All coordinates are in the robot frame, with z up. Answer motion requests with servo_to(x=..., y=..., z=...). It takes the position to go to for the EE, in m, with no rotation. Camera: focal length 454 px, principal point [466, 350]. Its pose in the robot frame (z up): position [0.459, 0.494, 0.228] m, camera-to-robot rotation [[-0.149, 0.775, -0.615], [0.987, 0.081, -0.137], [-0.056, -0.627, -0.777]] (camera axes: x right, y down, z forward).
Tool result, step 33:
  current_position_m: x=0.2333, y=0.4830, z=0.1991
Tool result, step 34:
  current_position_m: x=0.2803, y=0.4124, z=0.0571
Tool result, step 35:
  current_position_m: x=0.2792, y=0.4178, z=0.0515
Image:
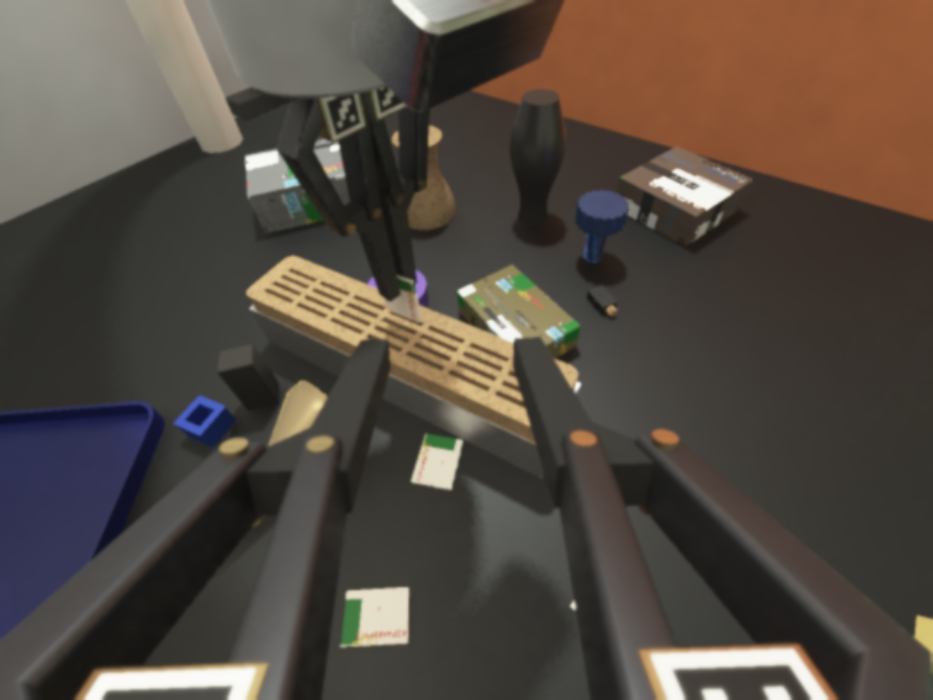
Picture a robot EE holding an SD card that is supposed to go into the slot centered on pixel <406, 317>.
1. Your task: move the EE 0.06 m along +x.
servo_to(x=0.3392, y=0.4178, z=0.0515)

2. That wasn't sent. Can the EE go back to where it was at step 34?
servo_to(x=0.2803, y=0.4124, z=0.0571)
